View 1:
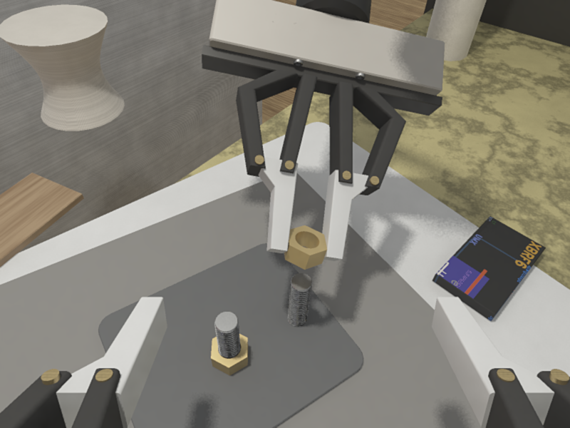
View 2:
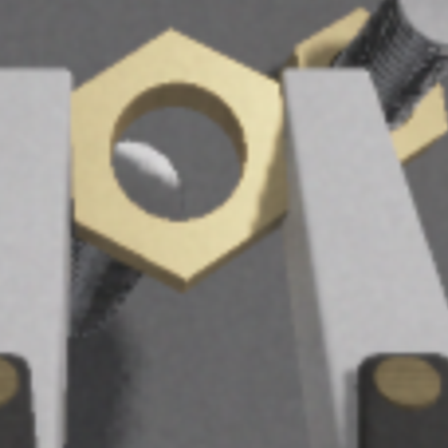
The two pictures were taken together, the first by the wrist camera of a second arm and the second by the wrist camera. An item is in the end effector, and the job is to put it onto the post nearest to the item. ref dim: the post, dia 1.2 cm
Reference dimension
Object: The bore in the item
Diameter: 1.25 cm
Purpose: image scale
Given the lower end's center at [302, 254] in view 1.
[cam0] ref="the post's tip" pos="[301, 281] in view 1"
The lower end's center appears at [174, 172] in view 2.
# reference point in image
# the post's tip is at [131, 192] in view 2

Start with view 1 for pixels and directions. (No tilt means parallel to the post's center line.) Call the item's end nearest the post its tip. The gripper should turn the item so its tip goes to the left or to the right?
So the tip goes to the right.

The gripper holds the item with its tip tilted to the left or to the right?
The tip is tilted to the left.

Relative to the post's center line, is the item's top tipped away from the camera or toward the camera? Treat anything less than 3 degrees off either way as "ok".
Away

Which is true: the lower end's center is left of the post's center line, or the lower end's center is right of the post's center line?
Left

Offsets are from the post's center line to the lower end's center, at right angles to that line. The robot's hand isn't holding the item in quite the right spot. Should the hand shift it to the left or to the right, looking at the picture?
It should shift it to the right.

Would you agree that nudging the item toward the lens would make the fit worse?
No

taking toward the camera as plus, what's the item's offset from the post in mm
-3.8 mm
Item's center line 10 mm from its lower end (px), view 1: [307, 239]
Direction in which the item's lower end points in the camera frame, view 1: [-0.22, 0.77, 0.60]
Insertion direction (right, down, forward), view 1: [-0.04, 0.70, 0.72]
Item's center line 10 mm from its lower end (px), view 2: [178, 150]
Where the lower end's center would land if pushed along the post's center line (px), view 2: [138, 229]
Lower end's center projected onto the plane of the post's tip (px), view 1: [300, 275]

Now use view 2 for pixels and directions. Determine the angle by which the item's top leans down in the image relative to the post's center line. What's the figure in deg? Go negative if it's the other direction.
8
